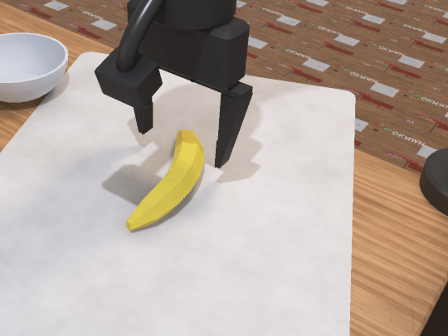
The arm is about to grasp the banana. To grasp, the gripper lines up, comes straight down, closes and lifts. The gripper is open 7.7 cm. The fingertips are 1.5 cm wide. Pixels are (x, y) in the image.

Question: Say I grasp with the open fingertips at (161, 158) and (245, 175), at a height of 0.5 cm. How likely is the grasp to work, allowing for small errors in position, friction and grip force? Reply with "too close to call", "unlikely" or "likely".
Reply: likely
